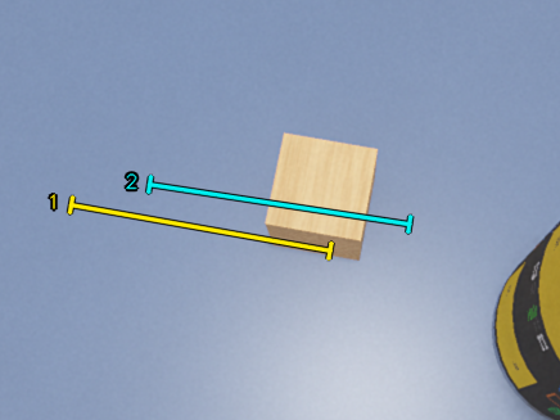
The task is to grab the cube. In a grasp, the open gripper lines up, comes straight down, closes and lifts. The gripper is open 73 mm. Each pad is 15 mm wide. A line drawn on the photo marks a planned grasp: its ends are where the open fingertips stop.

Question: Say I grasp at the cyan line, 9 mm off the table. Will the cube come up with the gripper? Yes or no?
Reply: Yes
